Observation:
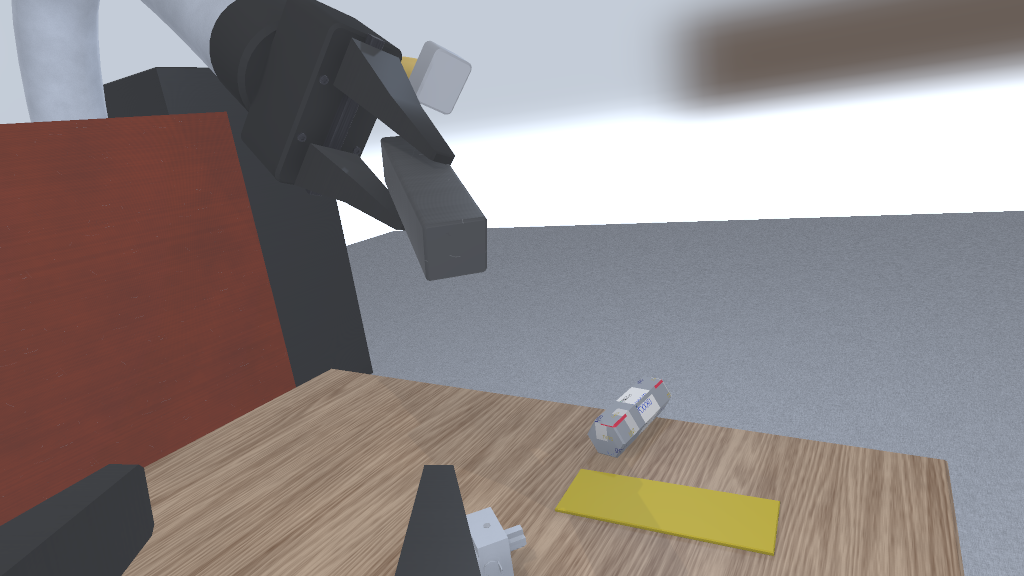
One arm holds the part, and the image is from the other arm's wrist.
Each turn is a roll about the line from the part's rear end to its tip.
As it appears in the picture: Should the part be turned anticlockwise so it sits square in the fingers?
no
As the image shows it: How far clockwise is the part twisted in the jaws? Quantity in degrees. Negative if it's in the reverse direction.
-29
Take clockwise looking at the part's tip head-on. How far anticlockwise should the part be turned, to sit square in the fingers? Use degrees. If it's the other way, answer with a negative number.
-29
